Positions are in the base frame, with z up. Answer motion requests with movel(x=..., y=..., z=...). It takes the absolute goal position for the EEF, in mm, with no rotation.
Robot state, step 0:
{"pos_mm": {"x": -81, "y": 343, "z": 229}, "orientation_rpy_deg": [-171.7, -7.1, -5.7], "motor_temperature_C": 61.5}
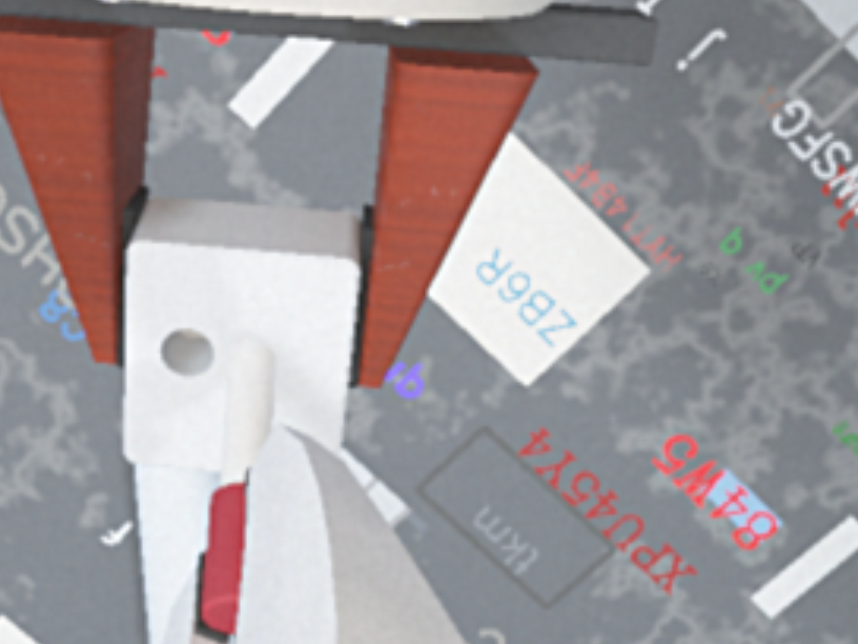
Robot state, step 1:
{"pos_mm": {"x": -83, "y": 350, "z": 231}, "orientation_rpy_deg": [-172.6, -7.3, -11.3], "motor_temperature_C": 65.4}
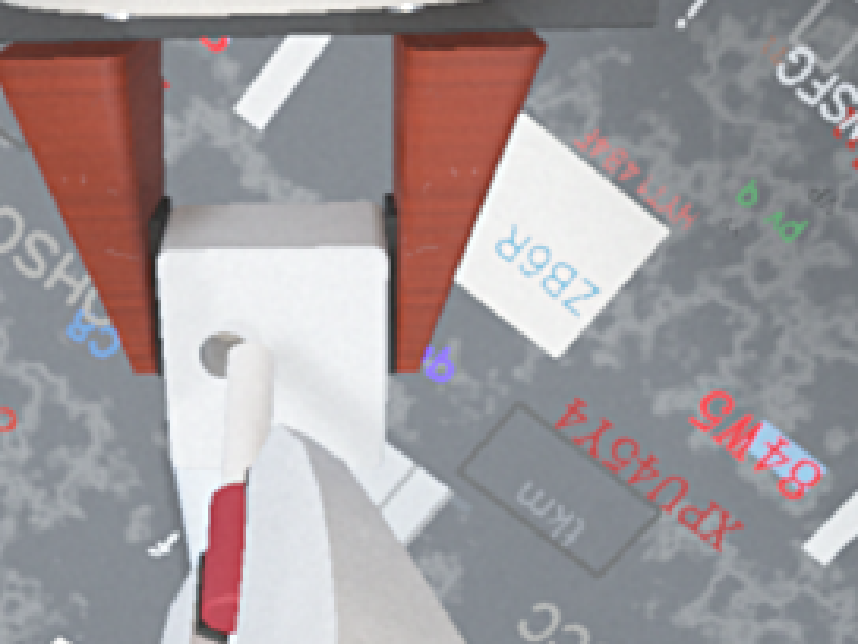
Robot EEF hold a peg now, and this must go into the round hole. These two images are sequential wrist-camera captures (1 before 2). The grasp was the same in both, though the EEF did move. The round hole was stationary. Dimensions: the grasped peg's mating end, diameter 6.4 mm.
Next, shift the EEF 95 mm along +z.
movel(x=-83, y=350, z=326)
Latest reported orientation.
[-172.6, -7.3, -11.3]
